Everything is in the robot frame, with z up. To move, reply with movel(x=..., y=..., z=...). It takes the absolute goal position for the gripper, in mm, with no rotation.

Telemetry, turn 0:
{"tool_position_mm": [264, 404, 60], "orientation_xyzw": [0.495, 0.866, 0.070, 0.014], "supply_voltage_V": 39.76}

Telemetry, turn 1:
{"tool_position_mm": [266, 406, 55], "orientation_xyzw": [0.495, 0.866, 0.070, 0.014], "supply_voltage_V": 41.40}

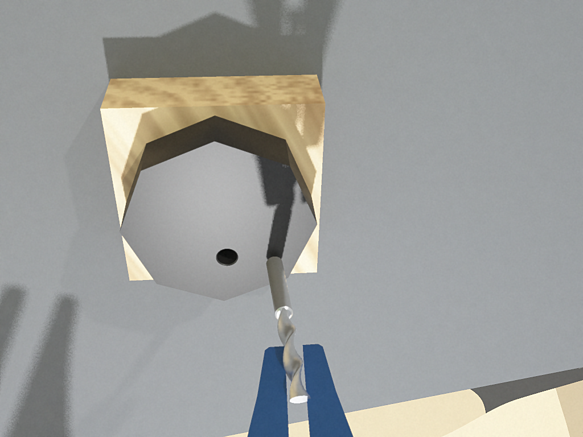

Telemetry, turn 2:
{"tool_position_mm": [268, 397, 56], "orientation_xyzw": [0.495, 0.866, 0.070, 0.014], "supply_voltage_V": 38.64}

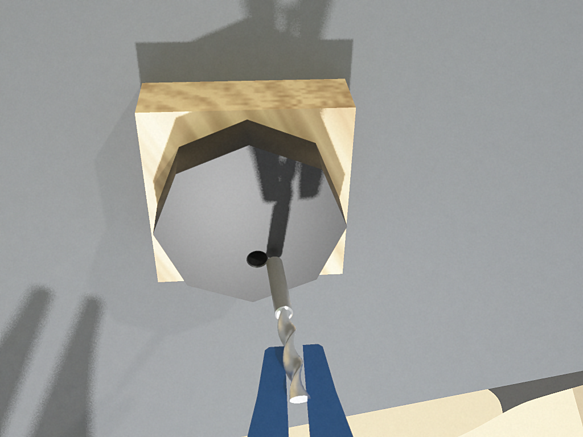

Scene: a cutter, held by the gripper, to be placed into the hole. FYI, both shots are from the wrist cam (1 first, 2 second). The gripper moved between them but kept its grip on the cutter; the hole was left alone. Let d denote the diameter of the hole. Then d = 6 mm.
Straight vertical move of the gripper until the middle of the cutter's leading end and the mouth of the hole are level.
movel(x=268, y=397, z=54)
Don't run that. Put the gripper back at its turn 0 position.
movel(x=264, y=404, z=60)
